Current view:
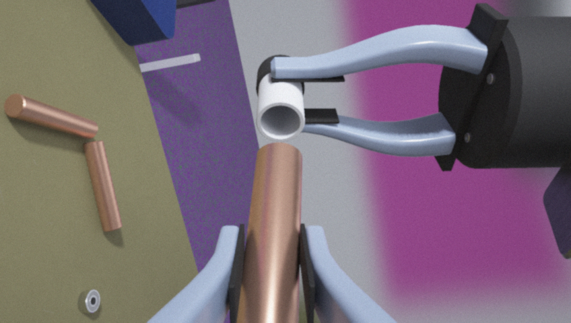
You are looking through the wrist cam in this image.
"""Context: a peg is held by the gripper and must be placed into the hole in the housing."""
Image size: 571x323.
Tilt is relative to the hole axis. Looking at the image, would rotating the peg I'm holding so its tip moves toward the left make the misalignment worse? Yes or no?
No
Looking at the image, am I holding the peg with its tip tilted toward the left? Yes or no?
No
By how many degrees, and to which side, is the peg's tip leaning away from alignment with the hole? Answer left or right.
3 degrees, right
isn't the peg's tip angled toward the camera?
yes
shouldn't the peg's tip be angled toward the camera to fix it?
no
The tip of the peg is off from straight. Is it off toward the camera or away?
toward
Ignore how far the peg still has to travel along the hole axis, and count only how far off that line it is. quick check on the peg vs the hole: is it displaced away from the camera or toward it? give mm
toward the camera, 3.7 mm
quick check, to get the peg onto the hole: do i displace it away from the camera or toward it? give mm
away from the camera, 3.7 mm
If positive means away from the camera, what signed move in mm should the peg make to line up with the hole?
+3.7 mm
